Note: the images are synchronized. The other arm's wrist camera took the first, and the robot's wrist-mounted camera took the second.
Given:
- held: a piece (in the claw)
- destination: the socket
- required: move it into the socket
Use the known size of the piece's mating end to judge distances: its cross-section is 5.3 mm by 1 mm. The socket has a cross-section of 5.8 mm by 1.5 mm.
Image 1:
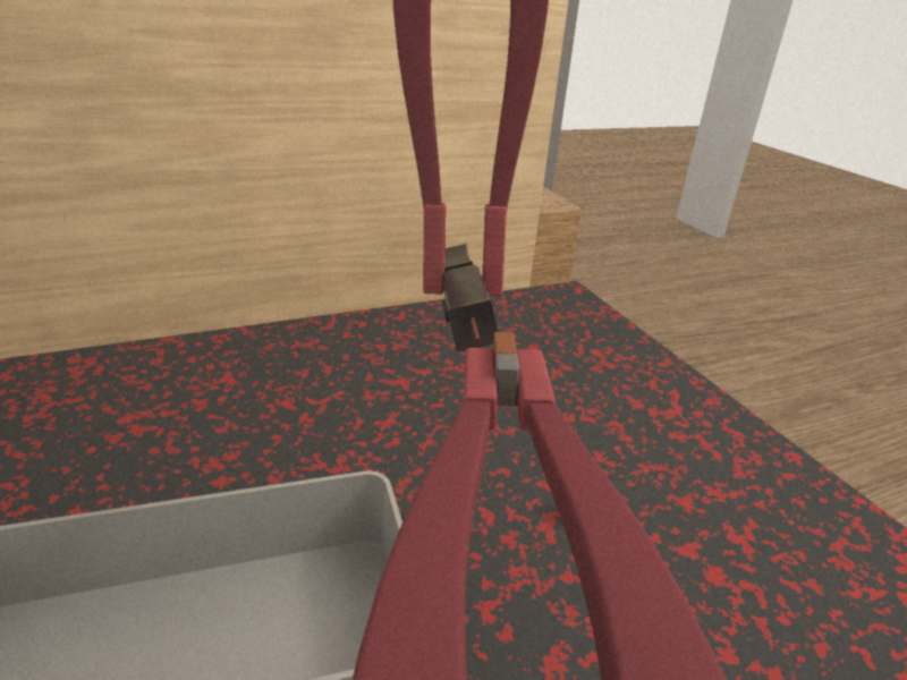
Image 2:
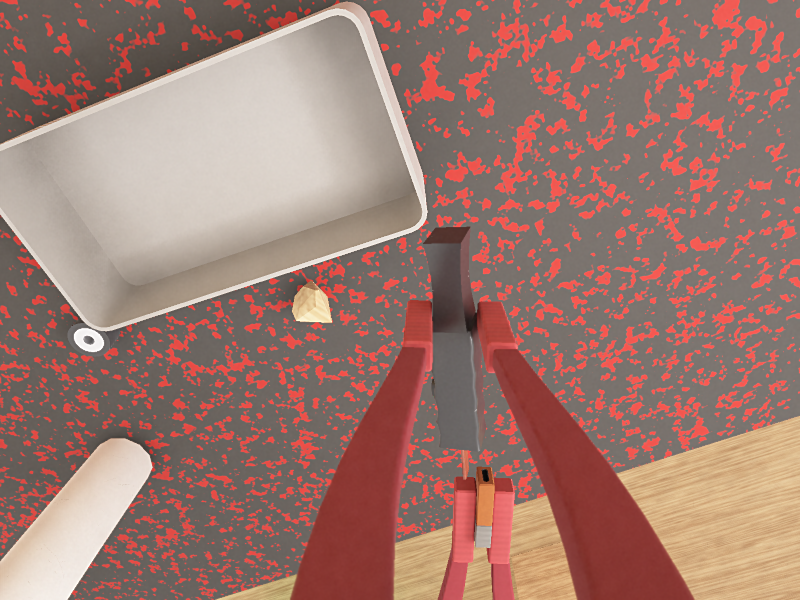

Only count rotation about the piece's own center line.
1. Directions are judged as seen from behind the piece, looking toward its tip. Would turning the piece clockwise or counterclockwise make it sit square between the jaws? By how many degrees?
14° counterclockwise
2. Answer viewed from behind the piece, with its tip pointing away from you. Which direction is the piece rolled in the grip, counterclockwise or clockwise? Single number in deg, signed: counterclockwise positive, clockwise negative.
-14
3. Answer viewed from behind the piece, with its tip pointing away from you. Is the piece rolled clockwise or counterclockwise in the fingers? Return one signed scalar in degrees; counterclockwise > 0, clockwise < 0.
-14
